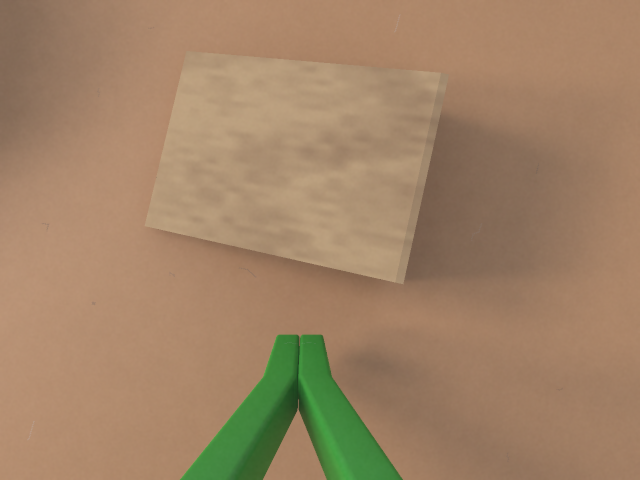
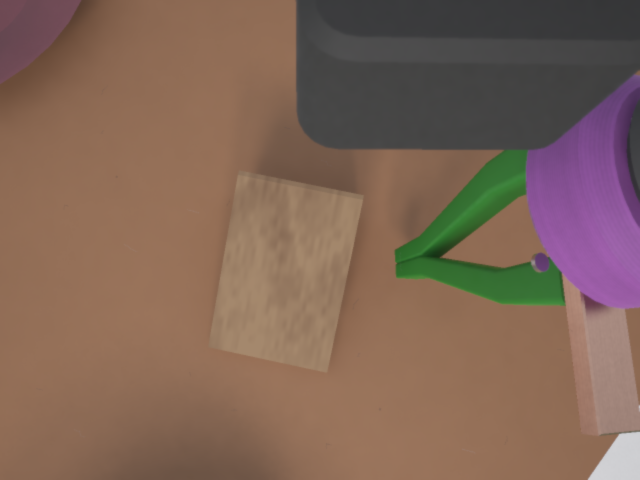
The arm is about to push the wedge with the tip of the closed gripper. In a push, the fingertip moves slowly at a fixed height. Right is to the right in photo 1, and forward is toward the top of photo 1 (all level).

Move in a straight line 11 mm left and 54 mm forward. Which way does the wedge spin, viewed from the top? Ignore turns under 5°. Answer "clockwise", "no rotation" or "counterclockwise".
clockwise

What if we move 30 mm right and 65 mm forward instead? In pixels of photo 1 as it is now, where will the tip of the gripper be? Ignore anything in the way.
(410, 112)

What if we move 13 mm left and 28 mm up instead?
(237, 371)

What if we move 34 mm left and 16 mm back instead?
(174, 412)
